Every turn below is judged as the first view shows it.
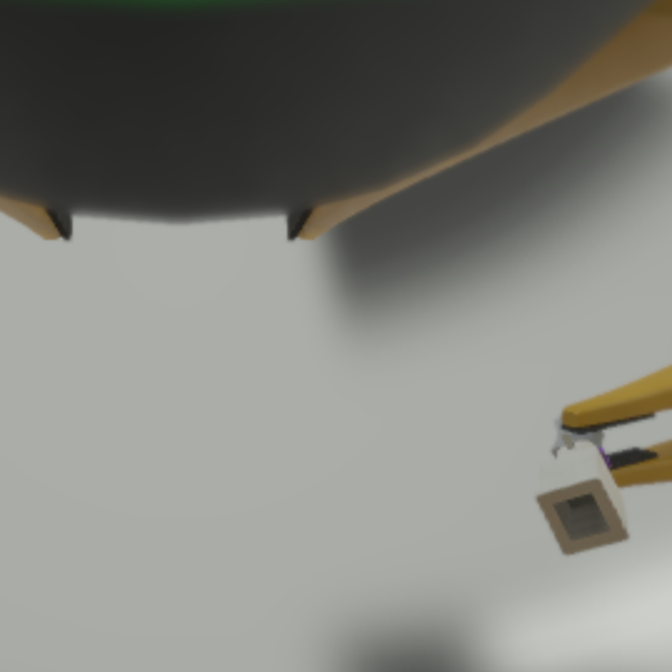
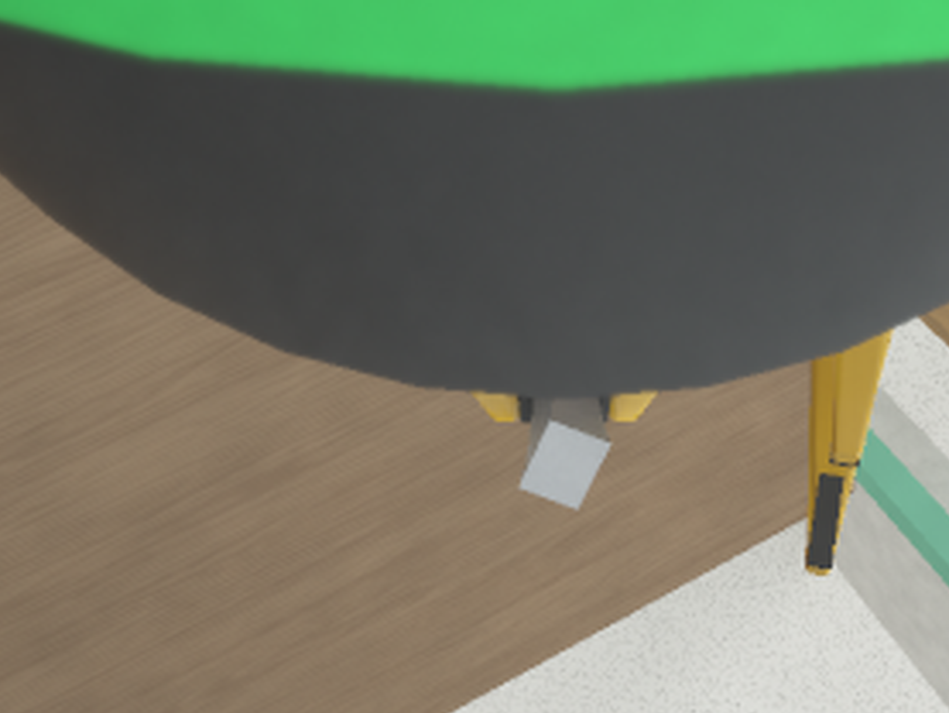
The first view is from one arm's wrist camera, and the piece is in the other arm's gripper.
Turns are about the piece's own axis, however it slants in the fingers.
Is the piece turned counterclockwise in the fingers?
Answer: yes
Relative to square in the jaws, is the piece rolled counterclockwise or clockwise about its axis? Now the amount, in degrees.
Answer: counterclockwise, 23.2 degrees
